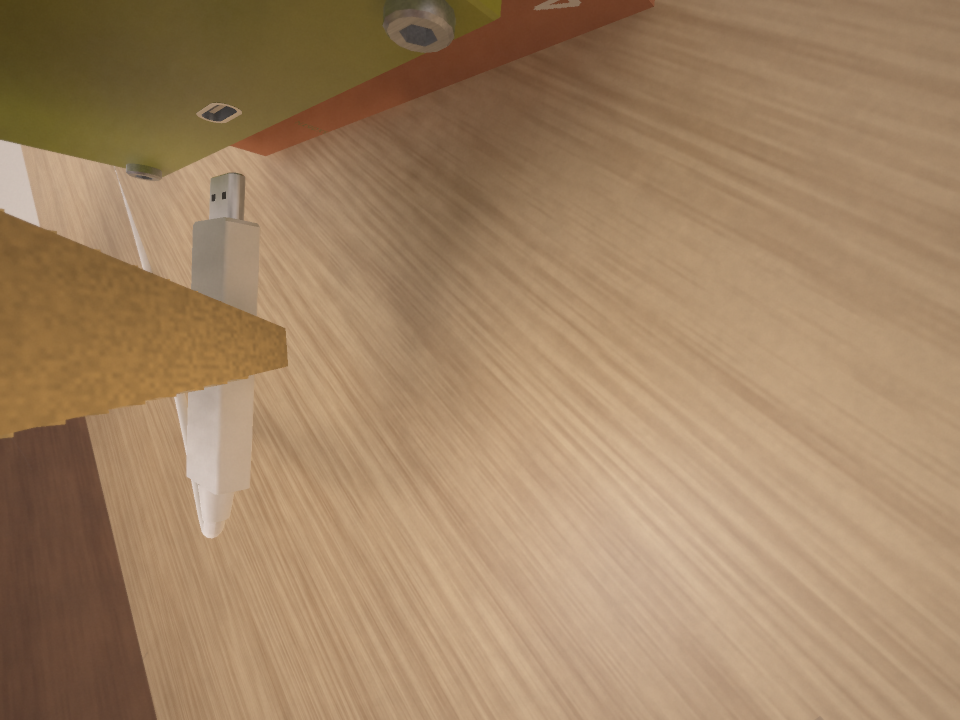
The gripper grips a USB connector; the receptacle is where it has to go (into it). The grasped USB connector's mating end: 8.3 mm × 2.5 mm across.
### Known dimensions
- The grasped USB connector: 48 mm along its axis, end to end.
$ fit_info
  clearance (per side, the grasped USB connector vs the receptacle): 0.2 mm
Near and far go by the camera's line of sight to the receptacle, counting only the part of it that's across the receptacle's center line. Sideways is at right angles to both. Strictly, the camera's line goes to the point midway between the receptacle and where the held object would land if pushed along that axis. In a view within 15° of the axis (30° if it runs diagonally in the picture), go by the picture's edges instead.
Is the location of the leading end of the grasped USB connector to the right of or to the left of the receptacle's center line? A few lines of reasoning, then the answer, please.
Tip at x=227, y=176, receptacle at x=218, y=113
Gap along the axis ≈ 10.1 mm
Pushed straight in, it lands at x=230, y=108
Its miss has a component of 11.2 px right
Scale that way ≈ 7.49 px/mm
Offset = 11.2 / 7.49 = 1.5 mm
Answer: Right
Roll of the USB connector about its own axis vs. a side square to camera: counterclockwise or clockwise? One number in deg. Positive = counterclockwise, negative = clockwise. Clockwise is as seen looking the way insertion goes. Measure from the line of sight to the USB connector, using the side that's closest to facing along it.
-23
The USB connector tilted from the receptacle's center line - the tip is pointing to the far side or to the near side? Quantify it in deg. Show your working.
If it were straight, the USB connector would be seen about 78° from end-on
It's seen about 78° from end-on
Its tail end leans 78 - 78 = 0°
Answer: 0°
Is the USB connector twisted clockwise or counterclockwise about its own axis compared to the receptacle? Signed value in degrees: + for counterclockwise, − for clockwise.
-4
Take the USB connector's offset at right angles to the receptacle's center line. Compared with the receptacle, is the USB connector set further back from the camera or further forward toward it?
Further forward
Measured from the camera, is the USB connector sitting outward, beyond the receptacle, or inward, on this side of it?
Inward
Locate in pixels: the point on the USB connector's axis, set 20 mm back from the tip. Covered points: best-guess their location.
x=223, y=306
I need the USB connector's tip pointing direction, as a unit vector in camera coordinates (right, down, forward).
[0.08, -0.99, -0.08]
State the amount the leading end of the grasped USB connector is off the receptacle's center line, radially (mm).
3.5
